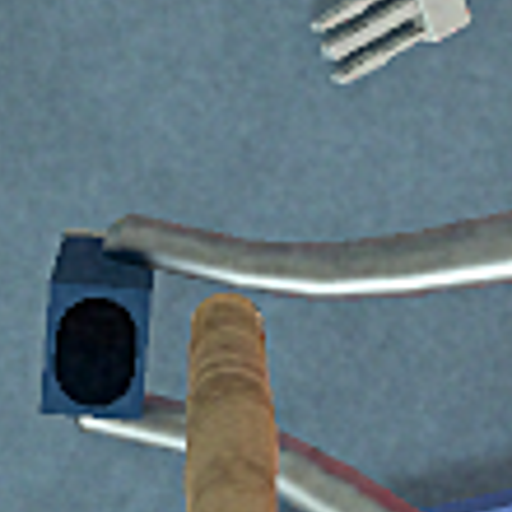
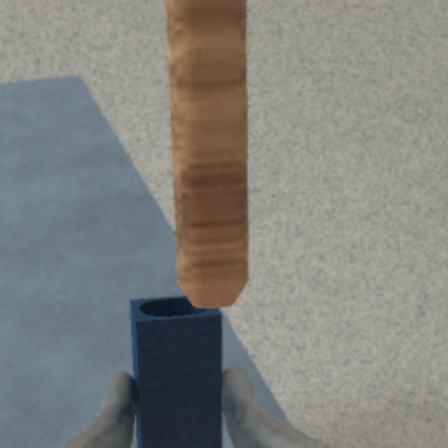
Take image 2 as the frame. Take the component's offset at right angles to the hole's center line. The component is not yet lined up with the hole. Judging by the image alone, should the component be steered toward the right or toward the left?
Toward the left
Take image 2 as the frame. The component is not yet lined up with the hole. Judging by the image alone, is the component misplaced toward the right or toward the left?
Toward the right
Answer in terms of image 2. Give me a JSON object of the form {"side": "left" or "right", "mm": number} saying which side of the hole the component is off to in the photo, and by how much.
{"side": "right", "mm": 7.2}
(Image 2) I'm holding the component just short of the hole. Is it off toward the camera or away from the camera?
It's off toward the camera.
